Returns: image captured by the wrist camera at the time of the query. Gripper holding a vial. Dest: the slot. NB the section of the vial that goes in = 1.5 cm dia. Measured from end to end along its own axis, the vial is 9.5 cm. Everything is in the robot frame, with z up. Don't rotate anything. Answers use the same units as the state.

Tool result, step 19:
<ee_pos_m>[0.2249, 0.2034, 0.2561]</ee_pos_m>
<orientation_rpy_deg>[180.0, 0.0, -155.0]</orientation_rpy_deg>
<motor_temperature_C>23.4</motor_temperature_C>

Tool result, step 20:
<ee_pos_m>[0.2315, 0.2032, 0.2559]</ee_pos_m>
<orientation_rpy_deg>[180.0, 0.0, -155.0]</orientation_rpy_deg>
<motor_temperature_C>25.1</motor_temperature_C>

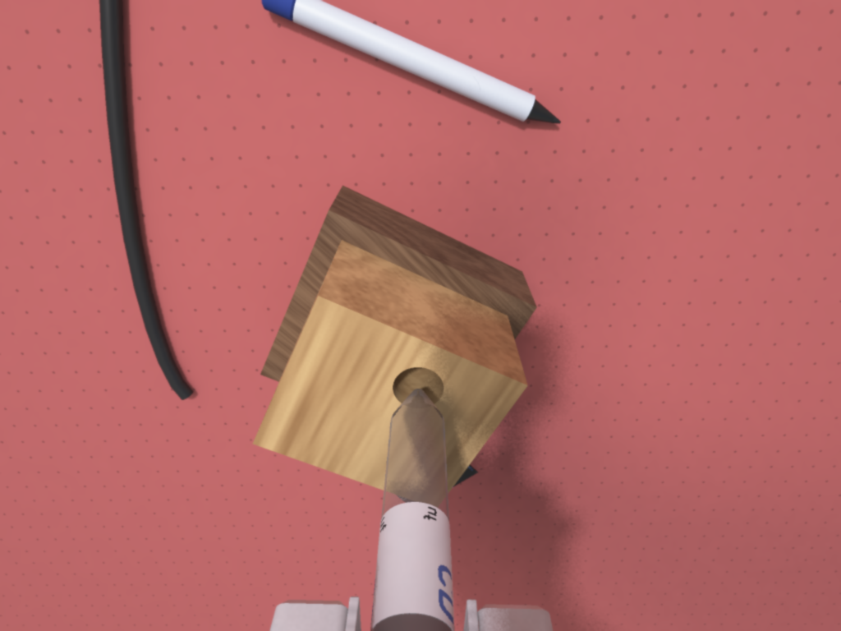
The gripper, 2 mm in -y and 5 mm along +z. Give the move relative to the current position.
[0.0000, -0.0020, 0.0050]
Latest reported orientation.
[180.0, 0.0, -155.0]
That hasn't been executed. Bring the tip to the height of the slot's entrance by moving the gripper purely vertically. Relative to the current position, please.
[0.0000, 0.0000, -0.0028]
